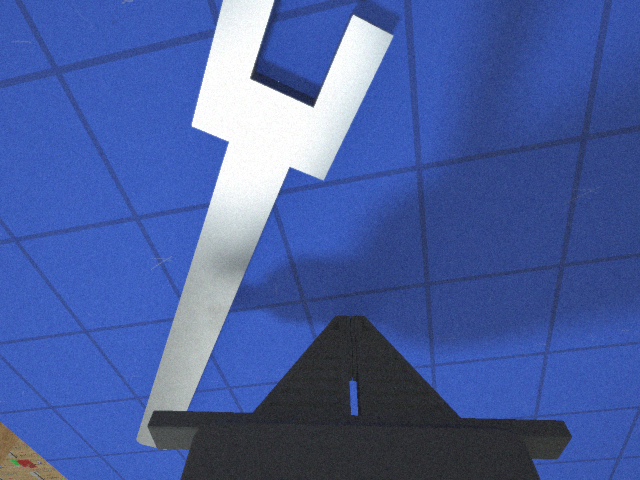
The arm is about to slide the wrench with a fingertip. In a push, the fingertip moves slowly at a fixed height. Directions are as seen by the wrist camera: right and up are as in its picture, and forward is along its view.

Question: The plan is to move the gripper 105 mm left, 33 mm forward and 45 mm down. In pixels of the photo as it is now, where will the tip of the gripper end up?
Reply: [138, 396]

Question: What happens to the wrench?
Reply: It slides, and turns clockwise by about 15° (seen from above).
